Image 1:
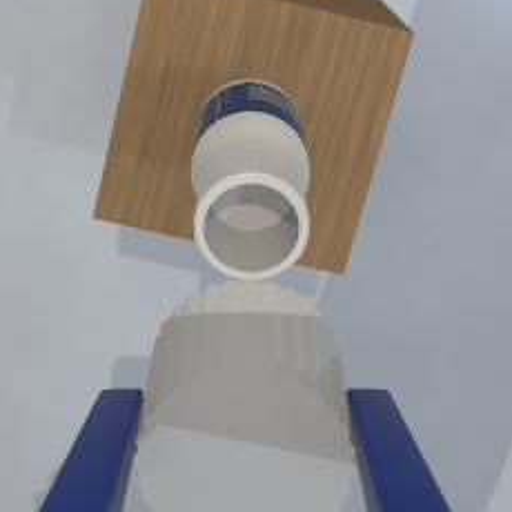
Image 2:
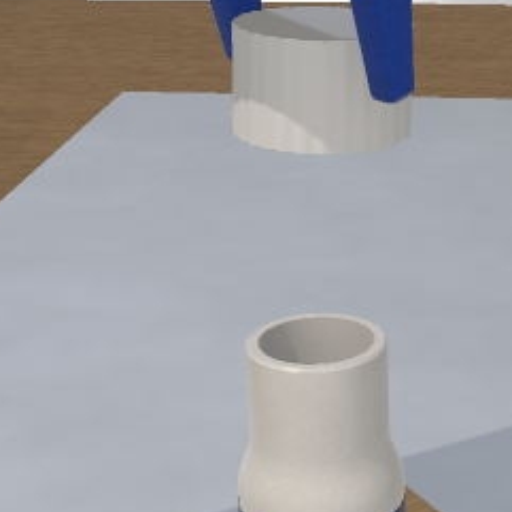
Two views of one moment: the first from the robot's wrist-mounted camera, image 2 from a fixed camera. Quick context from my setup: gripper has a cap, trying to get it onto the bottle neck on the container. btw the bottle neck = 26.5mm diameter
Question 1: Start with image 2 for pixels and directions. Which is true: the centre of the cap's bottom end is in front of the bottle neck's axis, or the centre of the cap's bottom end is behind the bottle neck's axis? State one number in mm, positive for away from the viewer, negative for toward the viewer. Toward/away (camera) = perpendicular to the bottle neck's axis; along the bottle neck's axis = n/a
0
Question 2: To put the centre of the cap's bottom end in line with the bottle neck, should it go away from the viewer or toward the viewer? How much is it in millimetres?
0 mm
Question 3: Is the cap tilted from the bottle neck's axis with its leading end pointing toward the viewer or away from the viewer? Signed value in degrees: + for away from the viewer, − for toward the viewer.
-1
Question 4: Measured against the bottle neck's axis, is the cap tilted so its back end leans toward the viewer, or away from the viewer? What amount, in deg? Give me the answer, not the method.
Away, 1 degree
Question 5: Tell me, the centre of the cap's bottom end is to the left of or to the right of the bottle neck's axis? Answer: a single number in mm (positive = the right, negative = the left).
2
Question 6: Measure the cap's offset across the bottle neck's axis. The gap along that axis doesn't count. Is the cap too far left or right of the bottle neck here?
right
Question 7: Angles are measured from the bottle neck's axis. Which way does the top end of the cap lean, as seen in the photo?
Right
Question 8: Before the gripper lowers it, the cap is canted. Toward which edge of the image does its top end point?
Right
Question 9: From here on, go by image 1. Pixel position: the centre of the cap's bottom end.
(245, 362)
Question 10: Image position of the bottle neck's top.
(251, 228)
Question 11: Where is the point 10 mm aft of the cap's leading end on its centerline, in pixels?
(245, 410)
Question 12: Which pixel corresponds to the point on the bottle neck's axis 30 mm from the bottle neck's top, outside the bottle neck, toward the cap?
(253, 313)
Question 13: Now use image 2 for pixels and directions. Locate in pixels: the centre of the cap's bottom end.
(321, 130)
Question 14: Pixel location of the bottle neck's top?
(316, 339)
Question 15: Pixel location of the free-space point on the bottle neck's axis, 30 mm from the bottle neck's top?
(311, 186)
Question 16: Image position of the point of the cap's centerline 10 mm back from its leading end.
(322, 75)
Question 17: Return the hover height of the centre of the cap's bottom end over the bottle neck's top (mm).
40 mm
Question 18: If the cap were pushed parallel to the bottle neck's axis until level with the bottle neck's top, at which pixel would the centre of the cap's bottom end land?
(328, 338)
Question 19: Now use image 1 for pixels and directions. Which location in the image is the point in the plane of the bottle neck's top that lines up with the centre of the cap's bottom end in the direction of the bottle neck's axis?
(245, 235)
